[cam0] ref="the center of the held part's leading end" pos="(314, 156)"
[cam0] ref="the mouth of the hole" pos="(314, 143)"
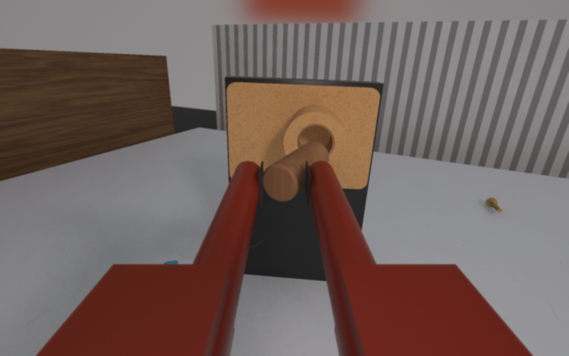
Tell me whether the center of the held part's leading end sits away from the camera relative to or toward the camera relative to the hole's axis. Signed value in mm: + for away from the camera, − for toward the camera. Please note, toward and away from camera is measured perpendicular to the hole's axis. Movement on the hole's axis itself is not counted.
3.7
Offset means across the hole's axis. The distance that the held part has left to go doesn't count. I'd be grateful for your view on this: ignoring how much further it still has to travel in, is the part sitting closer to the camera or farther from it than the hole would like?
farther
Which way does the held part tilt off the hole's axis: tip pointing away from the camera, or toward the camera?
Away
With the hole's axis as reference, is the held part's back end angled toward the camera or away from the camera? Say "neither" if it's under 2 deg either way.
Toward
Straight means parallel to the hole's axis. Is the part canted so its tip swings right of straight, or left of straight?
Right
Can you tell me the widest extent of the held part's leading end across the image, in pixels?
26 px
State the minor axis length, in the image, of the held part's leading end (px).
24 px
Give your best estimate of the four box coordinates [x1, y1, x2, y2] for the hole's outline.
[297, 126, 332, 160]
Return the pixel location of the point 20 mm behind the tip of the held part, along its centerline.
(299, 168)
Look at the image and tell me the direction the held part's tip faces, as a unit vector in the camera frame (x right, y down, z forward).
[0.42, -0.32, 0.85]
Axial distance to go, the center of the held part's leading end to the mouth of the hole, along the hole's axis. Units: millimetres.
Can't tell exactly when looking along the axis: roughly 4 to 20 mm. A side view would settle it.
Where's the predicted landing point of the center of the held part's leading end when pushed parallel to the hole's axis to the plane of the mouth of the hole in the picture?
(314, 150)
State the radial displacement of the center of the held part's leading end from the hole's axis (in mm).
3.8 mm
